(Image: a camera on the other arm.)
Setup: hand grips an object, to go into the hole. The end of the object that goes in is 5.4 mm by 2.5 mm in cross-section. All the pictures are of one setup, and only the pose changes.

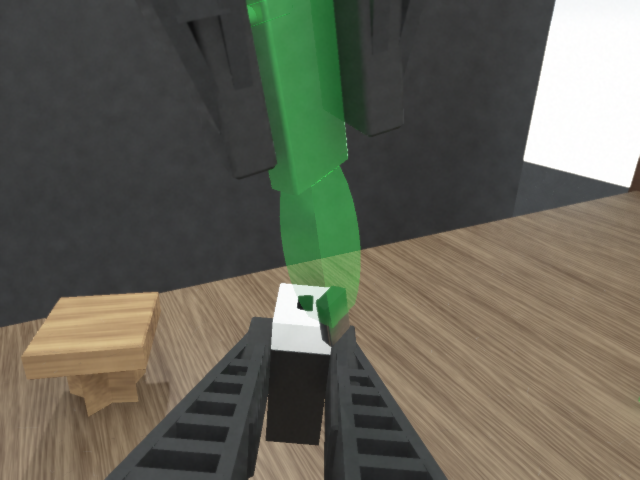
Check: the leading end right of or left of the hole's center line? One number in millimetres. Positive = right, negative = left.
+6.0
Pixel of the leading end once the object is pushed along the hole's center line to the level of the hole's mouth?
(332, 354)

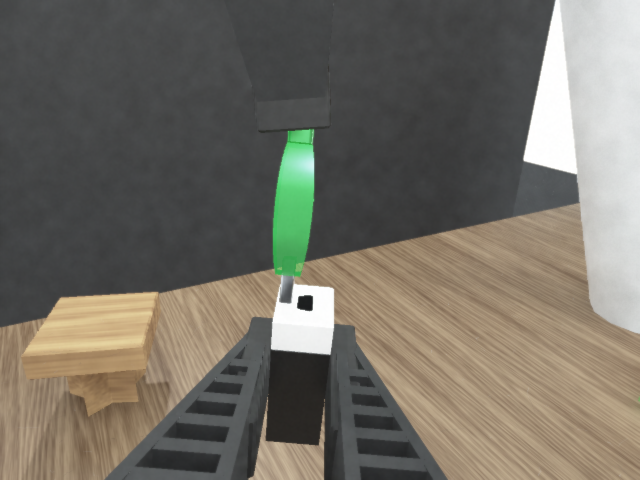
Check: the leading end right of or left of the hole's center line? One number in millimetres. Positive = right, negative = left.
-3.8
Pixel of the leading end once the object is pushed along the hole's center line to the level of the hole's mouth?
(285, 305)

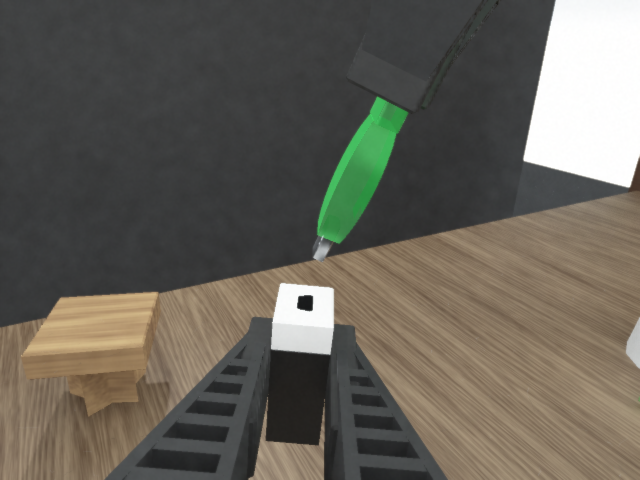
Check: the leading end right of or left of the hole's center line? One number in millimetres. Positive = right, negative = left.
+1.5
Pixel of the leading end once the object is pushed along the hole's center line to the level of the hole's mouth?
(314, 283)

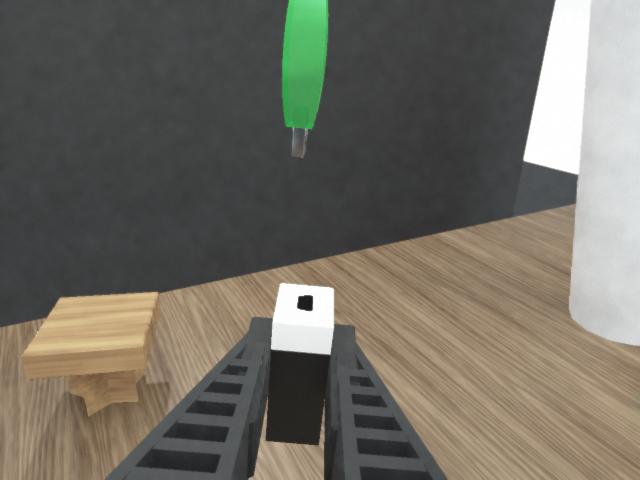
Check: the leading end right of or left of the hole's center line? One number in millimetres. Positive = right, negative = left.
-3.8
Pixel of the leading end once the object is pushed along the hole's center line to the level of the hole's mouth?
(288, 279)

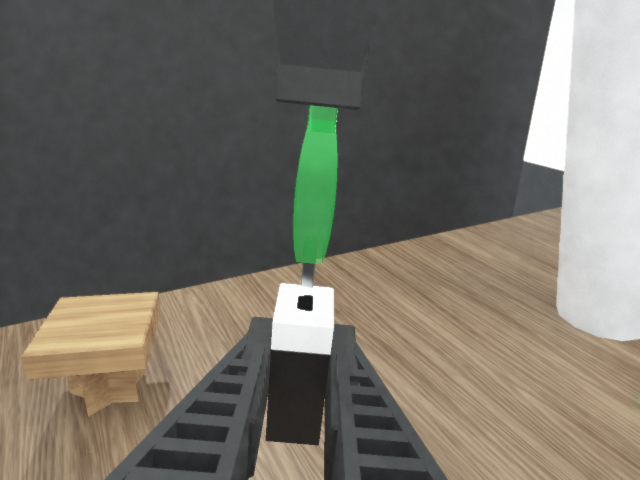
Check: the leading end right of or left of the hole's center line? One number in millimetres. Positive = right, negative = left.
0.0
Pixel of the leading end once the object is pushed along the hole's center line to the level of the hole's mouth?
(305, 302)

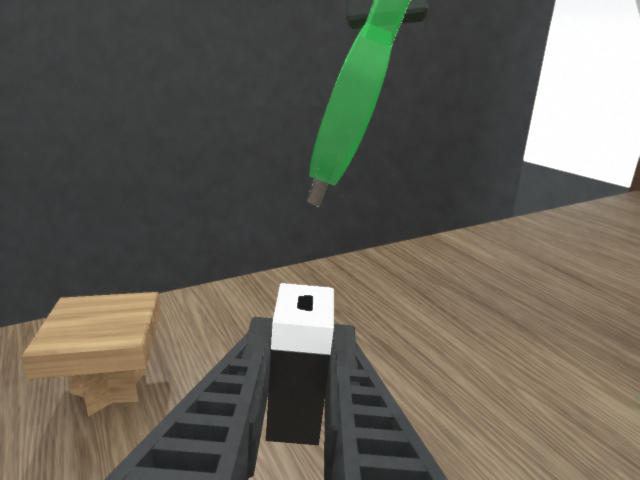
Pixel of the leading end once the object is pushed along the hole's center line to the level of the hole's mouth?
(305, 296)

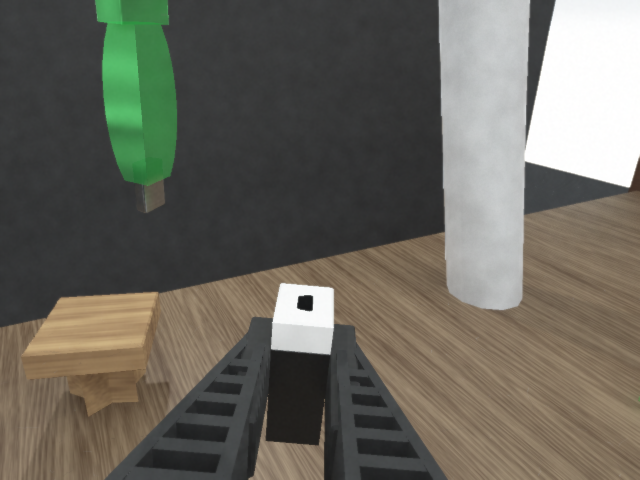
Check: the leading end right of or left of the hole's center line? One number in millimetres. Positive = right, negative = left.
-29.0
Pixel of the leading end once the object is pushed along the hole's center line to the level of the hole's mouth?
(155, 293)

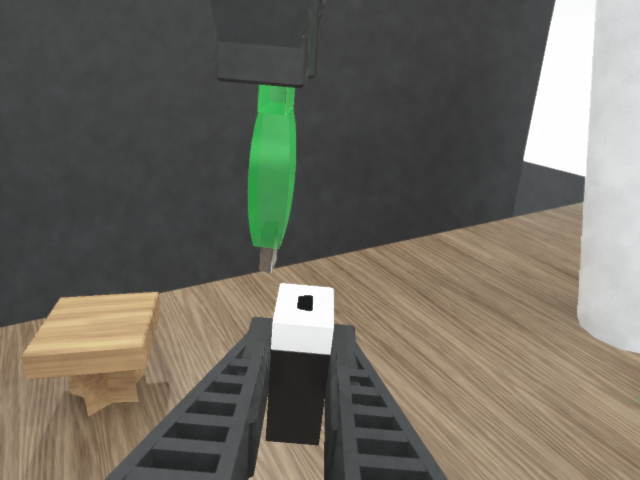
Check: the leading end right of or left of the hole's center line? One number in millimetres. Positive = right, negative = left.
-7.8
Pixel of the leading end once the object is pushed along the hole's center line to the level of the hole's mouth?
(266, 297)
